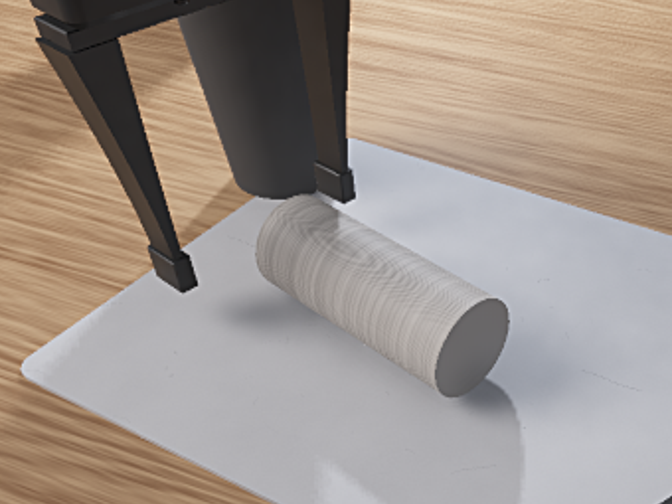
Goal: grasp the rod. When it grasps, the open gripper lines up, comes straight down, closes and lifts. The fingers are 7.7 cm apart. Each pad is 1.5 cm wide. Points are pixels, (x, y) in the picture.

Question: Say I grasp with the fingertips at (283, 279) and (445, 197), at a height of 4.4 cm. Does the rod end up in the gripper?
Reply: No
